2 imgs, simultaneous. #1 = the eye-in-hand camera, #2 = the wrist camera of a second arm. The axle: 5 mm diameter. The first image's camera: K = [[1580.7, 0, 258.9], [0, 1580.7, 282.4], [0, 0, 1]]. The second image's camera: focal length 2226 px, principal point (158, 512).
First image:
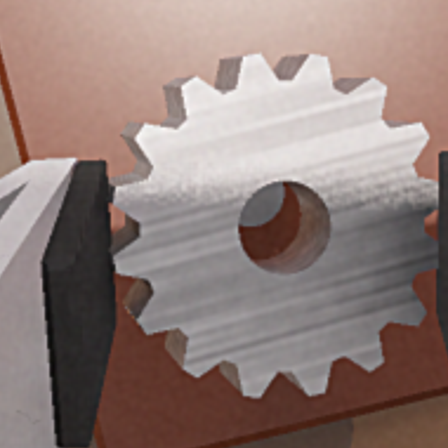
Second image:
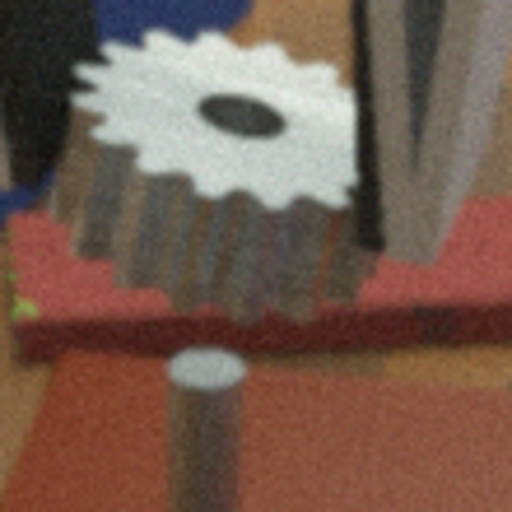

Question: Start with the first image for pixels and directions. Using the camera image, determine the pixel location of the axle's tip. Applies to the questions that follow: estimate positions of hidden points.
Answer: (249, 192)
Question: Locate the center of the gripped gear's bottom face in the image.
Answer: (258, 216)
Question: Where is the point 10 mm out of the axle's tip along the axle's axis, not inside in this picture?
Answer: (247, 201)
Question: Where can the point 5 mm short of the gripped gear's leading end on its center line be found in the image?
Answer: (274, 223)
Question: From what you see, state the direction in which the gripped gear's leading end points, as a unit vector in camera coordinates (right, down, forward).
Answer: [-0.19, -0.12, 0.97]
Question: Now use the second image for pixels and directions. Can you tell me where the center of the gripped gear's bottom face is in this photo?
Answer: (214, 230)
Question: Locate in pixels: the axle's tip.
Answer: (206, 368)
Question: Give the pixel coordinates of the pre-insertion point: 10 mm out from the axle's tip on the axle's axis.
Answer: (209, 233)
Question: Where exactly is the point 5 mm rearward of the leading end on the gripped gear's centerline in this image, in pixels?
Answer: (231, 162)
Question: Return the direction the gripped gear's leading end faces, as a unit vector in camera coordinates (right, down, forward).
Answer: [-0.19, 0.77, 0.61]
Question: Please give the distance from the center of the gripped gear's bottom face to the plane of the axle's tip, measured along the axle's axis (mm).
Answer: 11
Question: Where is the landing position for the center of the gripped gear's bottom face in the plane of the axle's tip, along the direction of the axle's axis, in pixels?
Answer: (211, 377)
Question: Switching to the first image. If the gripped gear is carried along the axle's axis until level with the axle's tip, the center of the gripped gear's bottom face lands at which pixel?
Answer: (259, 205)
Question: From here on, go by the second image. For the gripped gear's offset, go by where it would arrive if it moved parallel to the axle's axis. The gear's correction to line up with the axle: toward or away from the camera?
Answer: Away
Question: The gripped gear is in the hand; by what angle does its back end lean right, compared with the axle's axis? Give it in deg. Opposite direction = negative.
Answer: 11
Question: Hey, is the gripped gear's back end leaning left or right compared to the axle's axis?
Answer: right
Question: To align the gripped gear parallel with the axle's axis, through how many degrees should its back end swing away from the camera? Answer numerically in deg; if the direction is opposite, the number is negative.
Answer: 5
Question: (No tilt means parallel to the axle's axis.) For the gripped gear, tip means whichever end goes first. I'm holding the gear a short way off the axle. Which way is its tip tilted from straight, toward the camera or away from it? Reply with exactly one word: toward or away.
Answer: away
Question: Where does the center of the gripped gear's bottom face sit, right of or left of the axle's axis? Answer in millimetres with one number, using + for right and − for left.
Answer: 0
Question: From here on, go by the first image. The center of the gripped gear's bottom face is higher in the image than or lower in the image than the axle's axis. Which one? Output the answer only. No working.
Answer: lower
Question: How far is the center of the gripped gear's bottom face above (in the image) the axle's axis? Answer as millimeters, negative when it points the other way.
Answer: -1
